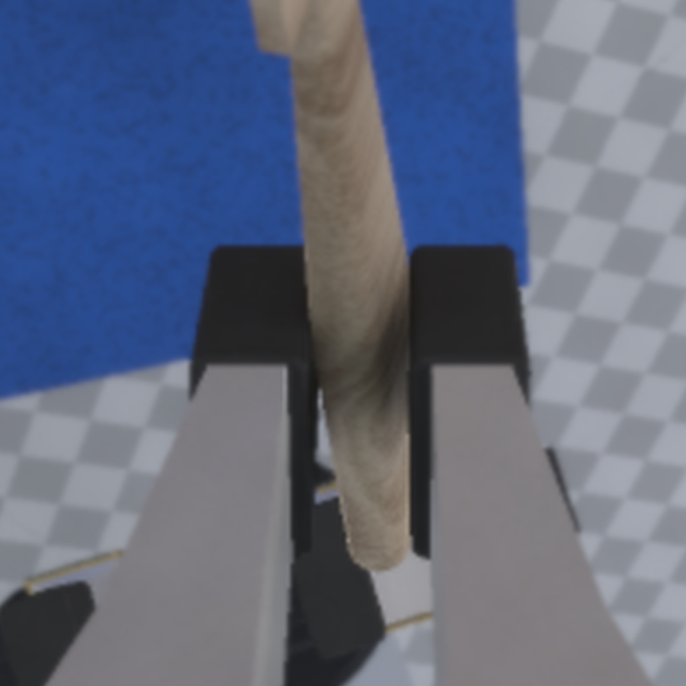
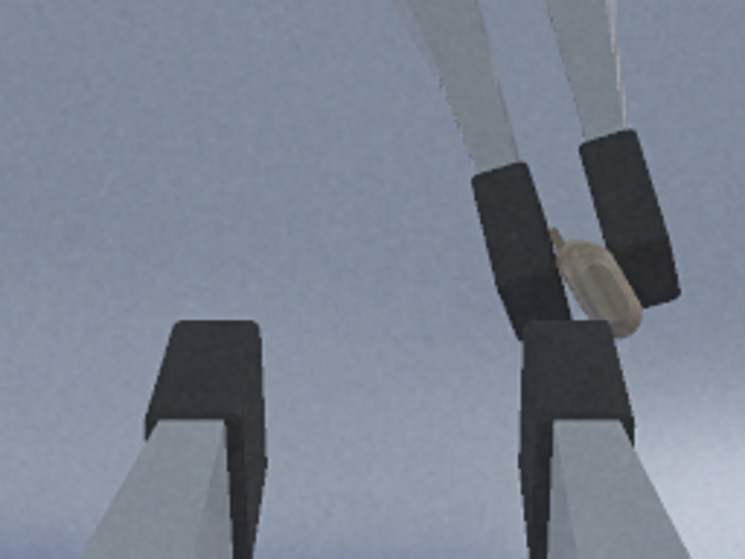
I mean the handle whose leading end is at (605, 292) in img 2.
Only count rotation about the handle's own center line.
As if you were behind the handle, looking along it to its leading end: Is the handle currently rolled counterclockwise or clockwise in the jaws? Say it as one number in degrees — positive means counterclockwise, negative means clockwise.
-14

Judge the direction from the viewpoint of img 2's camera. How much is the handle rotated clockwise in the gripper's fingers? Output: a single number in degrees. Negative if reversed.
-14

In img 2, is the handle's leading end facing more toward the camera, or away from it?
Toward
